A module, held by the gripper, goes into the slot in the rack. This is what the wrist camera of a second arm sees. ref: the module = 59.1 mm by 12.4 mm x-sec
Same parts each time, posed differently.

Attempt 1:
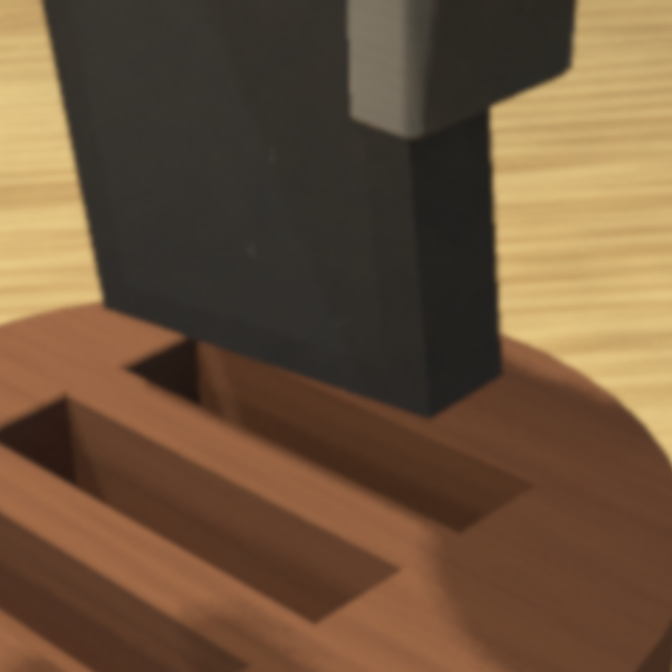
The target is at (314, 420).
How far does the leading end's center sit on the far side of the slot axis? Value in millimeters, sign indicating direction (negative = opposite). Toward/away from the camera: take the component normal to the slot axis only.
-4
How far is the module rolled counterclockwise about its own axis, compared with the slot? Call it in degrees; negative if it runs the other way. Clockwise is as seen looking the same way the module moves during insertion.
-1.4
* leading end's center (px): (286, 340)

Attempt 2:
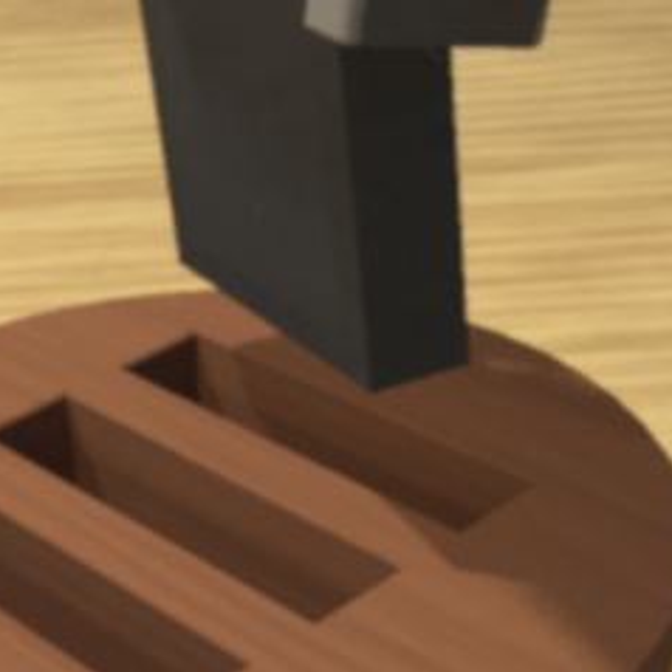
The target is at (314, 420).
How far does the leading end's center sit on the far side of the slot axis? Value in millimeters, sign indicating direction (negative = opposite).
-1
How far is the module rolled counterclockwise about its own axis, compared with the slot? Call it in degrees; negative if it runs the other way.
-20.7
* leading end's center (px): (308, 308)

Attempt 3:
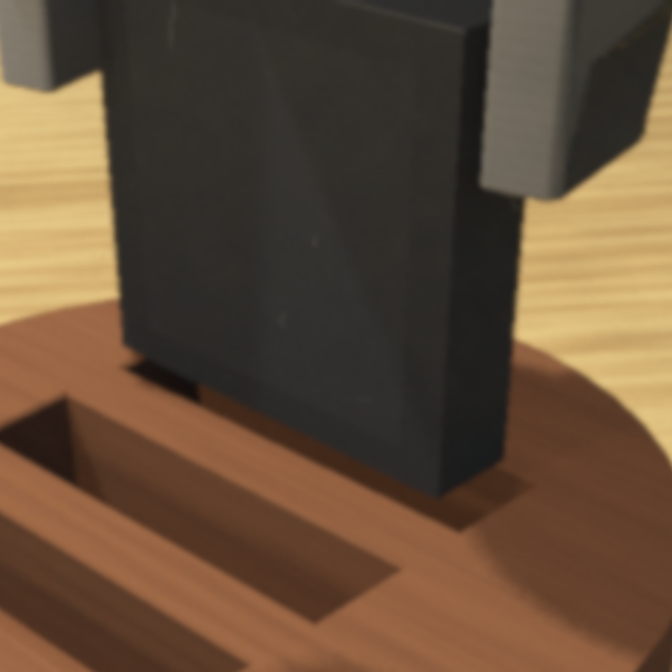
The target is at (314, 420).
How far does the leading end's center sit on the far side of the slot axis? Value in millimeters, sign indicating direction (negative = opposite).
3
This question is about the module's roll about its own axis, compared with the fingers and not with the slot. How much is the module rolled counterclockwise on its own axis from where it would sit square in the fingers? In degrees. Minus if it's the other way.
-10.6
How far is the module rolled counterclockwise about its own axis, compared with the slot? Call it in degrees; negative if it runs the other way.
-0.8
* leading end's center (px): (299, 400)

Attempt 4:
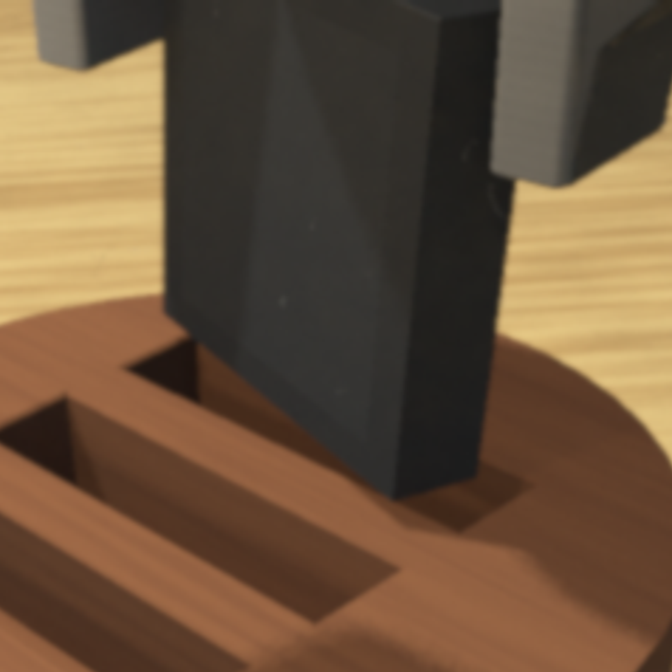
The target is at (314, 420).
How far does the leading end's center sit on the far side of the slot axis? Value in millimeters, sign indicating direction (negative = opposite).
3
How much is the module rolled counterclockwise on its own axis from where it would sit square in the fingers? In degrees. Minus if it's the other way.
-20.5
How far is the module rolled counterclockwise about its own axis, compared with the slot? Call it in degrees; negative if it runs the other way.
-14.6
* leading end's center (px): (305, 389)

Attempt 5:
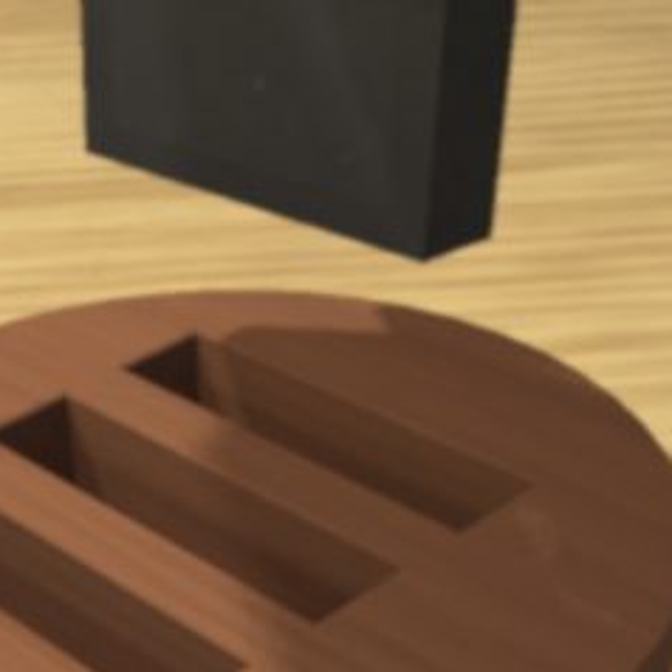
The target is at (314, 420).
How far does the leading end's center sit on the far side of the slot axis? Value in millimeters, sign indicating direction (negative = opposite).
8
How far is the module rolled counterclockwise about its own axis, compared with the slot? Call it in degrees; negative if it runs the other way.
0.2
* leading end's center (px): (273, 193)
